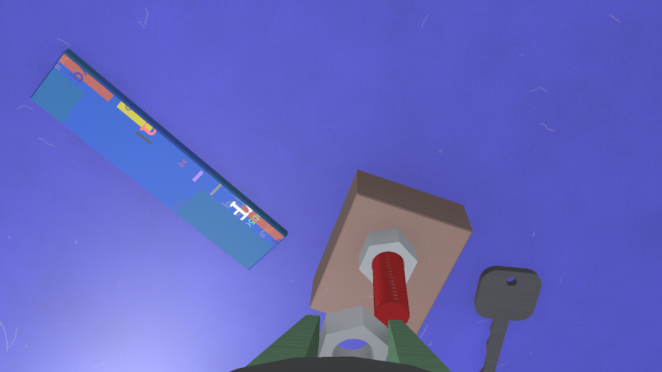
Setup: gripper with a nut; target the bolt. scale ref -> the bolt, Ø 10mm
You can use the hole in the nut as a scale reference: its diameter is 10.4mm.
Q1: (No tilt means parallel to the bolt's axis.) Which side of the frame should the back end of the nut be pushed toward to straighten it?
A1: Left
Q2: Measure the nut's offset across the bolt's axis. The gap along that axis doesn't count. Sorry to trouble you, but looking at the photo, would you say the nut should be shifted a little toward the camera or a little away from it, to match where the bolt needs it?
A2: away
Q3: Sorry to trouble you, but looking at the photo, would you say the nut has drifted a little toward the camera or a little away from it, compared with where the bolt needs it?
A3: toward
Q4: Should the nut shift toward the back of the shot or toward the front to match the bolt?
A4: Toward the back
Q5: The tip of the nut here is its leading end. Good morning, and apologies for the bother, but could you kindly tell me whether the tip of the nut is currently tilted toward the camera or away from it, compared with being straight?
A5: Away
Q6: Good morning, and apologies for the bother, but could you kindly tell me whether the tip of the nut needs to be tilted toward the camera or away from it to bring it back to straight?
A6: Toward
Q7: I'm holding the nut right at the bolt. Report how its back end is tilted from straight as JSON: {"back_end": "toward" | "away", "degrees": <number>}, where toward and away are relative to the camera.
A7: {"back_end": "toward", "degrees": 3}
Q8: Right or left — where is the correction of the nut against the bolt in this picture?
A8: Right
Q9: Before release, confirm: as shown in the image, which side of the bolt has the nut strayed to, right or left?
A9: Left
